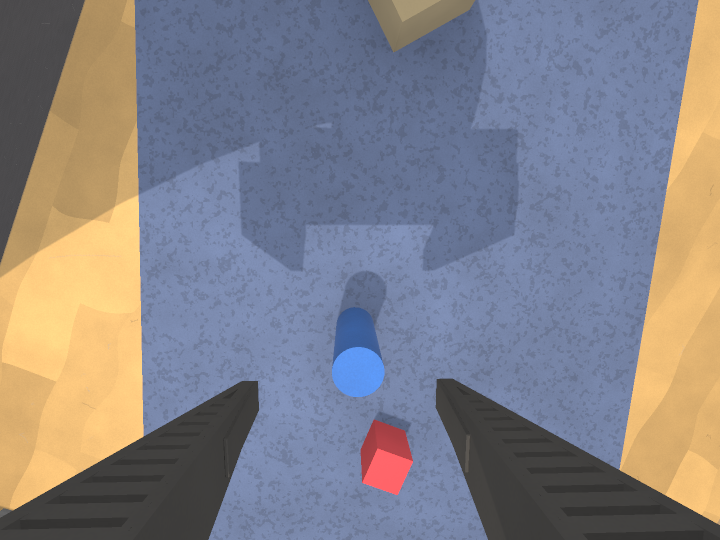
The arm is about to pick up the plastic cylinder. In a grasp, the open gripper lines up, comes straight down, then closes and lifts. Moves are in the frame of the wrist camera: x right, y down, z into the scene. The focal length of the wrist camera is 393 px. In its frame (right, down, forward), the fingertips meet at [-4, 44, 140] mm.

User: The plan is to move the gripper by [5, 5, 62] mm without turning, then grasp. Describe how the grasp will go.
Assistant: It's held firmly, and lifts cleanly.

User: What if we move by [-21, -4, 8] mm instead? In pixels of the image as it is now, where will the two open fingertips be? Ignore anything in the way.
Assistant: [207, 377] and [375, 375]

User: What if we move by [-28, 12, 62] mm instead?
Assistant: [236, 379] and [359, 378]

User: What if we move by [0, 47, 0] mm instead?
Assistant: [258, 530] and [435, 525]

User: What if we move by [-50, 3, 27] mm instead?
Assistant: [156, 383] and [306, 381]

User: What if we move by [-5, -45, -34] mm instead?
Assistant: [205, 268] and [440, 268]

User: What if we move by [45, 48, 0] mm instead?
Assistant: [387, 531] and [562, 527]

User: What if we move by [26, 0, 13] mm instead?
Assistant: [334, 384] and [495, 382]
